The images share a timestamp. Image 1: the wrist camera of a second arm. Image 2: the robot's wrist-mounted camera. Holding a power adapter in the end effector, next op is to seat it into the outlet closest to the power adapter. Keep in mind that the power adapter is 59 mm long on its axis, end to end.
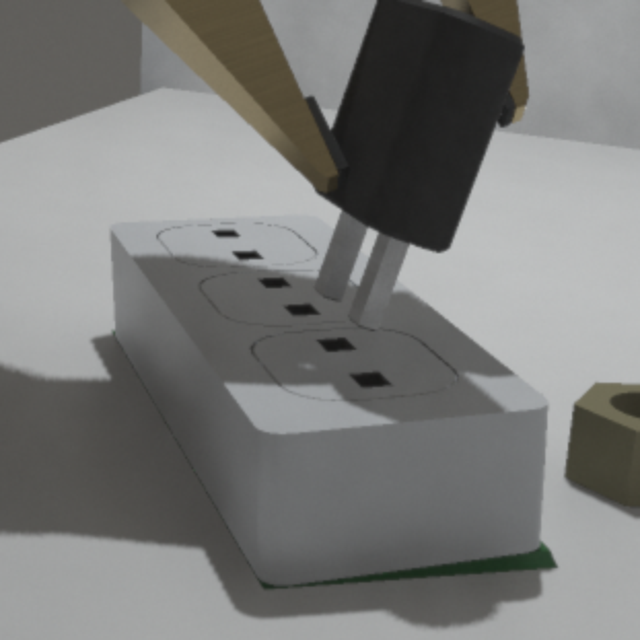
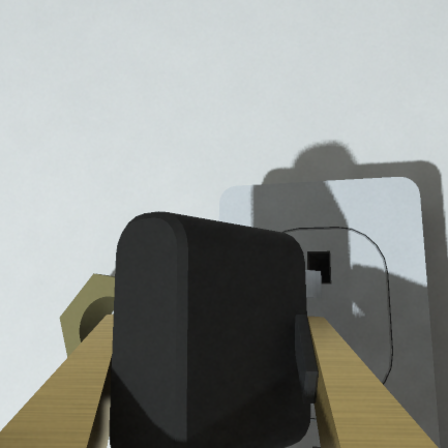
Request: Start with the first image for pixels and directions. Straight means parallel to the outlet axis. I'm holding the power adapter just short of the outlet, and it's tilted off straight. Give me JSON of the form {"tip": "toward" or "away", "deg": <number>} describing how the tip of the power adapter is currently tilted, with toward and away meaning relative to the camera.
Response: {"tip": "toward", "deg": 8}
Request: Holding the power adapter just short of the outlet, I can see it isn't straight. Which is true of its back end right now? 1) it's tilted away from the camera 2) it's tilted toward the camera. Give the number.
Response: 1
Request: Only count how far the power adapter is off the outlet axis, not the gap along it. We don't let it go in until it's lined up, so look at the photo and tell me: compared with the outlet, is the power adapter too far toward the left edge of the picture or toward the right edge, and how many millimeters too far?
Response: Toward the left edge, 2 mm
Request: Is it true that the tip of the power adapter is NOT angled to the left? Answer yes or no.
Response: no
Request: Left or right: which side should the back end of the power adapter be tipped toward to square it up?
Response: Left
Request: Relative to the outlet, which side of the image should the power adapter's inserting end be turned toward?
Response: Right
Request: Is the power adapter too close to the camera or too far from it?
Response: Too far
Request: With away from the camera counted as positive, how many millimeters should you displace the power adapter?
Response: -5 mm
